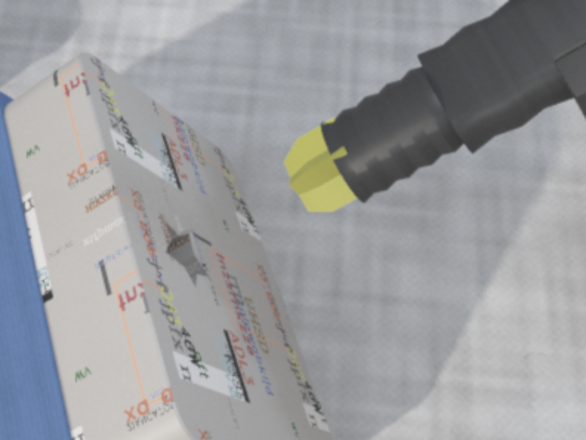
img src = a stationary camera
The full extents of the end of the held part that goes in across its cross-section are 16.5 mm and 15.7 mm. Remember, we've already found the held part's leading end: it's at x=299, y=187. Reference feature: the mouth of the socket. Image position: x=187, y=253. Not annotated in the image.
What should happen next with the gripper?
It's lined up and straight, so guide it straight in.
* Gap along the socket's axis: 28.3 mm
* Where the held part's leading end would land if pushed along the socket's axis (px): x=187, y=253
